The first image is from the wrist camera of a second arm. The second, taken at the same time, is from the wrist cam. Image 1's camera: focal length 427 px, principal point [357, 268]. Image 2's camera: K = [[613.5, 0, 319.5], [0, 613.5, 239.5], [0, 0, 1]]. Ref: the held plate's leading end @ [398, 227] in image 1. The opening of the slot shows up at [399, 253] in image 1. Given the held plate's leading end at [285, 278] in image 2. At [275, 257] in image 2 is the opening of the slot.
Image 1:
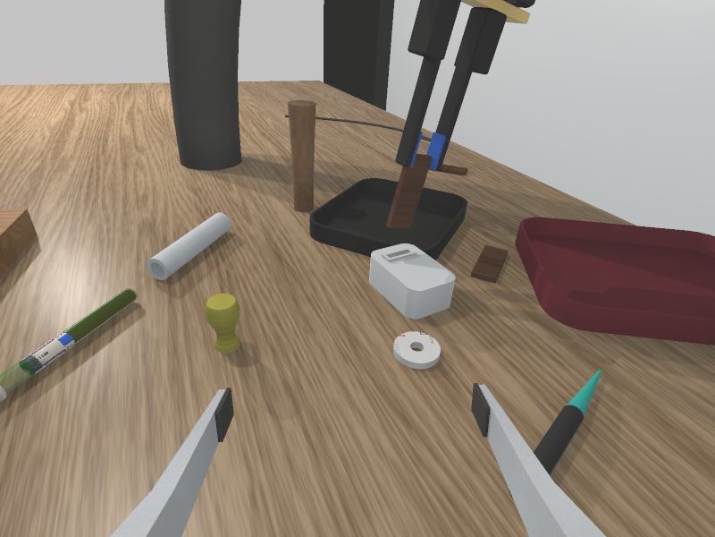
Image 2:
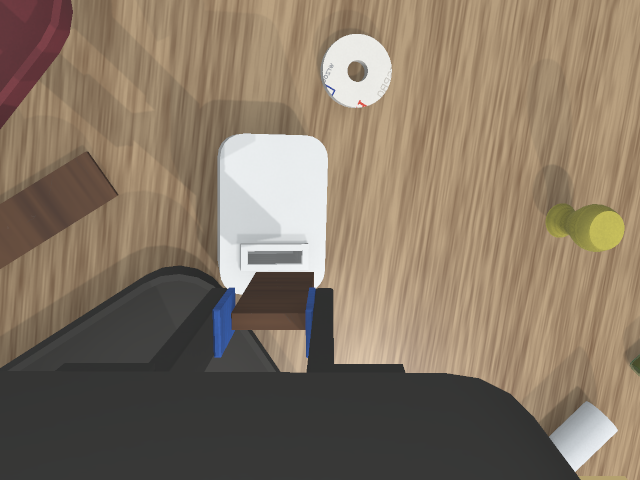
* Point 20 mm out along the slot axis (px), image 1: [402, 228]
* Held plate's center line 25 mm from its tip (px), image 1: [408, 193]
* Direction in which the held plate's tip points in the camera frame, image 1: [-0.24, 0.88, 0.41]
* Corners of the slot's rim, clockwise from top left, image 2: [248, 251], [301, 250], [301, 263], [247, 264]
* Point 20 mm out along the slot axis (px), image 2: [282, 268]
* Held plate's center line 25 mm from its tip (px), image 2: [278, 295]
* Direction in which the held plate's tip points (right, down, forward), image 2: [0.02, -0.15, 0.99]
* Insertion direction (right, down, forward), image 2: [-0.20, -0.16, 0.97]
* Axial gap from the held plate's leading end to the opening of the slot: 20.1 mm
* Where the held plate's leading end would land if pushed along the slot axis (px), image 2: [277, 266]
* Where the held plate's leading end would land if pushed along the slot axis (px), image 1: [395, 251]

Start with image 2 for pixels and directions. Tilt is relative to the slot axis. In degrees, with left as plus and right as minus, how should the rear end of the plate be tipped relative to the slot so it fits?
-13°

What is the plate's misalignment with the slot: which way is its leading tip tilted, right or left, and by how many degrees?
Right, 13 degrees

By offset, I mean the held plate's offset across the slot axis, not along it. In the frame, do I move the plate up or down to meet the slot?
up

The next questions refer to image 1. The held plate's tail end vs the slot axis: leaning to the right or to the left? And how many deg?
10° right

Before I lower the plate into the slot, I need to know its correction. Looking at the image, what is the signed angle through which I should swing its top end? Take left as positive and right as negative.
10°
